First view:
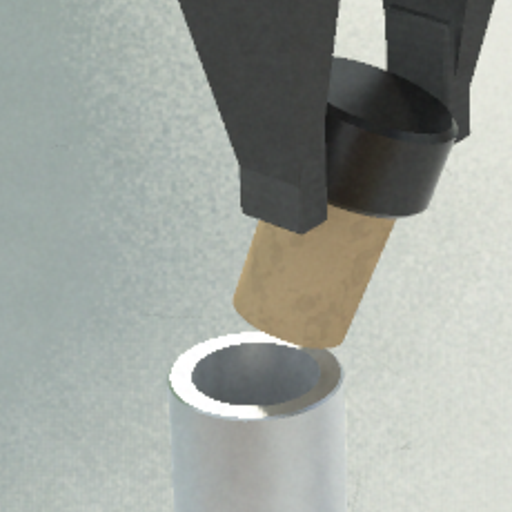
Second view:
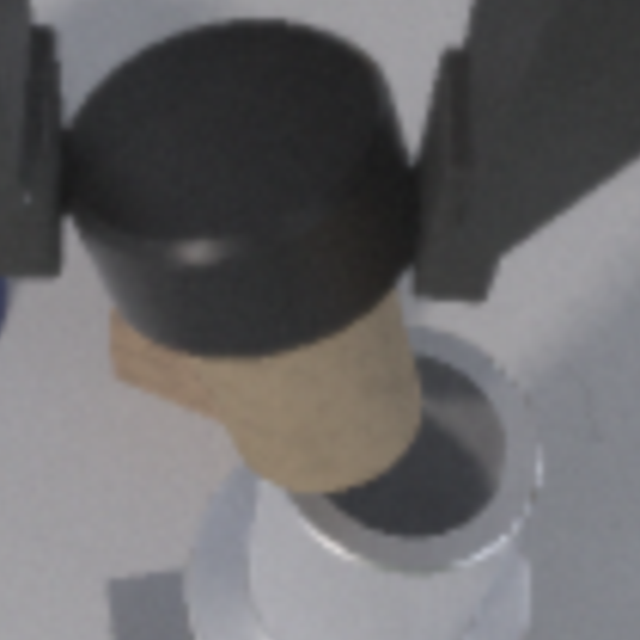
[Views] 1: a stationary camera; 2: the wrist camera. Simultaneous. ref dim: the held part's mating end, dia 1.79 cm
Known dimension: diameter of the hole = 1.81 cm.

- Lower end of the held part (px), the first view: (288, 318)
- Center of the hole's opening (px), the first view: (255, 373)
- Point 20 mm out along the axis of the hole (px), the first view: (251, 247)
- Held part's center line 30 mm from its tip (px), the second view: (238, 176)
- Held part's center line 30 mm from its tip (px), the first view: (360, 130)
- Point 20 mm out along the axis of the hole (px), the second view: (437, 346)
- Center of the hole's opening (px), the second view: (406, 443)
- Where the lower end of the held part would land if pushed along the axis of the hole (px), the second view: (321, 437)
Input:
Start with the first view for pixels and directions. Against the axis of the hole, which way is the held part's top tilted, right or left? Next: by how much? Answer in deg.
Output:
Right, 21°
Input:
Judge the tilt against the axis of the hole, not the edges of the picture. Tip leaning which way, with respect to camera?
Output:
Toward the camera.
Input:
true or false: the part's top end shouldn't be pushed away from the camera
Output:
true
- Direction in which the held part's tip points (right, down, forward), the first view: [-0.35, 0.86, 0.37]
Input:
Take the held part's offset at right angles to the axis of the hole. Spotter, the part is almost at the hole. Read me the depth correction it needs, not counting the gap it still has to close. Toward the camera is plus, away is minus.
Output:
+5.8 mm
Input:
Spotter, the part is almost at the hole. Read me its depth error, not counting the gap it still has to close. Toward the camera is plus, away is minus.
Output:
-5.8 mm
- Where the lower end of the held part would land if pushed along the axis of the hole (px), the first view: (289, 352)
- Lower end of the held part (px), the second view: (326, 413)
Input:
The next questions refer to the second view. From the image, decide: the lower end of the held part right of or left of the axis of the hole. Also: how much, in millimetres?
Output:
Left, 7.4 mm
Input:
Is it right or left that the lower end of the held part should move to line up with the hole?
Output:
Right
